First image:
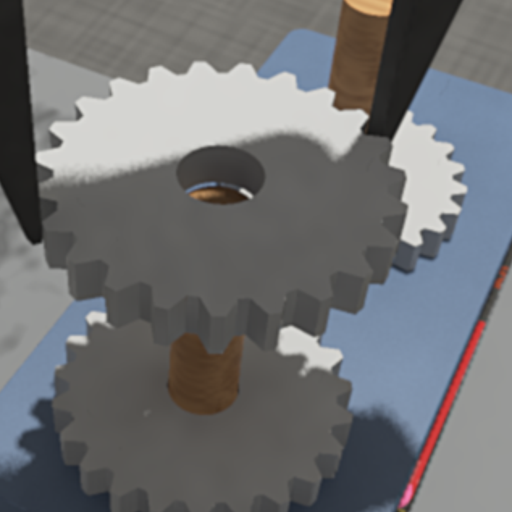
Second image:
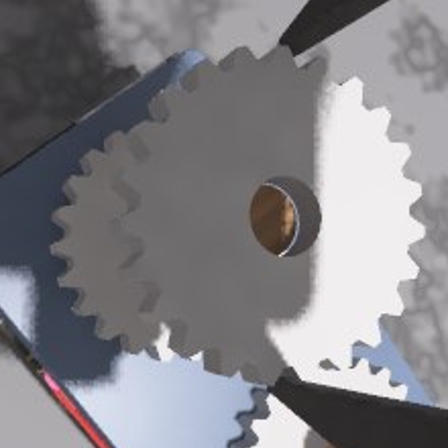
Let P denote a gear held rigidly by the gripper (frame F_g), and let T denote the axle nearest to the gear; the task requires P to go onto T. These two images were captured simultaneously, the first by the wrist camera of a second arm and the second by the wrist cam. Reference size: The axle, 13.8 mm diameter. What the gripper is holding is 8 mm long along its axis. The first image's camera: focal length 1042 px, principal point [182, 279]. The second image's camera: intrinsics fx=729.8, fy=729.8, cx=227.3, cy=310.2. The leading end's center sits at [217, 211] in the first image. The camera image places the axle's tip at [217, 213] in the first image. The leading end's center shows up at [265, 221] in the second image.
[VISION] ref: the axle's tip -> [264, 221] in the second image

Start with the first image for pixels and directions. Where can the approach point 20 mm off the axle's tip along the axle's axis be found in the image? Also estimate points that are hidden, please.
[225, 117]
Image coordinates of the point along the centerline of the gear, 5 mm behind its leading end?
[219, 189]
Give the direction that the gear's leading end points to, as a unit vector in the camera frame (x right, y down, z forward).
[-0.03, 0.67, 0.74]
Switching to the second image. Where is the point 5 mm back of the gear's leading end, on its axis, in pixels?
[277, 218]
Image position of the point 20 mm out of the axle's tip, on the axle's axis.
[319, 209]
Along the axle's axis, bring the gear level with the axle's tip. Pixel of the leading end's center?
[264, 221]
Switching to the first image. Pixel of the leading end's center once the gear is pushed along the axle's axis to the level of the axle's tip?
[217, 213]
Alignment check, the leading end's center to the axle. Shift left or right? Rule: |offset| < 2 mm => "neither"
neither
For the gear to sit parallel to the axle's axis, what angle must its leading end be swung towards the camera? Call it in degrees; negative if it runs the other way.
0.4
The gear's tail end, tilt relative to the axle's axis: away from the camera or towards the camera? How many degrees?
0.4° towards
